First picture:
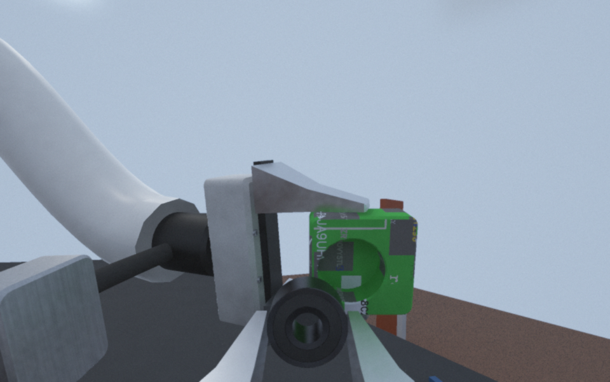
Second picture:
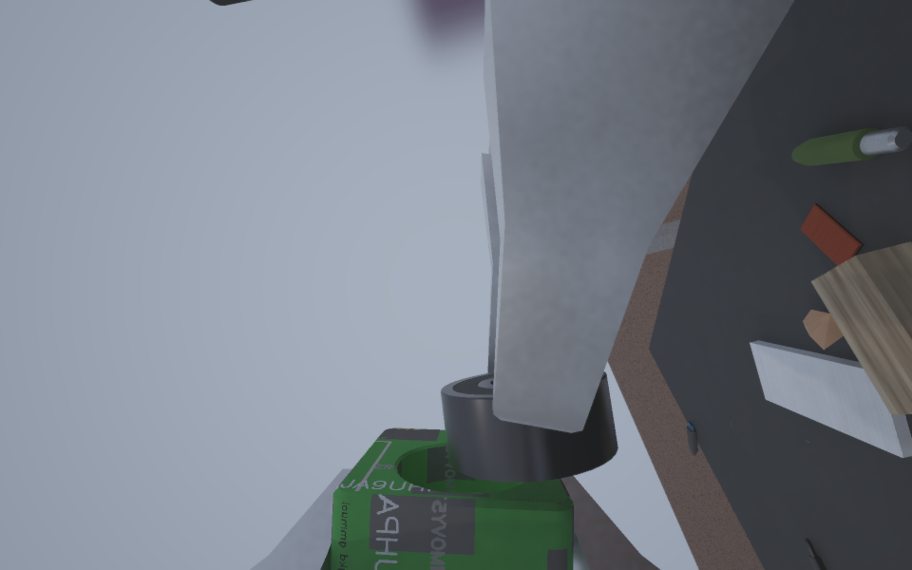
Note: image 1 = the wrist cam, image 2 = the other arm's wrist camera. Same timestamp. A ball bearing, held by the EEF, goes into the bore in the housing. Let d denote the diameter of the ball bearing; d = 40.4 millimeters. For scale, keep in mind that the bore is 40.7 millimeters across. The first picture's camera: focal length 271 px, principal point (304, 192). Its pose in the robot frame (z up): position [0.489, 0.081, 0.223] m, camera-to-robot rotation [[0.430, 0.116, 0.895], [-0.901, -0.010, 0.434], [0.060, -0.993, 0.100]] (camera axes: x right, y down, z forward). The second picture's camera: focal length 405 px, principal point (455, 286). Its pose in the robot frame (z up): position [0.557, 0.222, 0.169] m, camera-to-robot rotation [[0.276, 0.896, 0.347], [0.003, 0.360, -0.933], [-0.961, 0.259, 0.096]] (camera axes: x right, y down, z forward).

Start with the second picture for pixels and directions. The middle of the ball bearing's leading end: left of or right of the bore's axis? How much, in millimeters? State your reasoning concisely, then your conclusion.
Leading end at (530, 447), bore at (463, 463)
Gap along the axis ≈ 14.0 mm
Pushed straight in, it lands at (529, 506)
Its miss has a component of 66.3 px right
Scale that way ≈ 3.64 px/mm
Offset = 66.3 / 3.64 = 18.2 mm
=> right, 18.2 mm

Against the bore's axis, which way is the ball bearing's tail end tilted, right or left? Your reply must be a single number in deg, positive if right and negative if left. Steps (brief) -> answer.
Leading end at (530, 447)
10 mm back along its center line: (524, 406)
If it were straight, that would be at (530, 406)
The difference has a component of 6.1 px left
At about 4.11 px/mm, that's 6.1 / 4.11 = 1.5 mm
Its tail end leans asin(1.5 / 10) = 9° that way, so its leading end points right
=> -9

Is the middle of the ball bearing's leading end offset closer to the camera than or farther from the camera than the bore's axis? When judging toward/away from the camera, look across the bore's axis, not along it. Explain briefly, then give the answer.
The second picture: leading end at (530, 447), bore at (463, 463)
The first picture: leading end at (307, 312), bore at (351, 271)
Let g be the gap along the axis, d the offset away from the second picture's camera, and s the offset to the right in the second picture
s ≈ 18.2 mm
In the second picture it looks 4.1 mm out along the axis: 0.94 g + 0.33 d - 0.02 s = 4.1
In the first picture it looks -30.8 mm across the axis (right is positive): 0.93 d - 0.38 s = -30.8
Solving: g = 13.8 mm, d = -25.7 mm
=> closer
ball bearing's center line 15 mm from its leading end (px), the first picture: (307, 326)
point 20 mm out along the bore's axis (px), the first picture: (357, 289)
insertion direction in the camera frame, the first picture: [0.01, -0.17, 0.98]
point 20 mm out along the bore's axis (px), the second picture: (464, 398)
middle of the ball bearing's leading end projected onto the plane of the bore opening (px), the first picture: (306, 298)
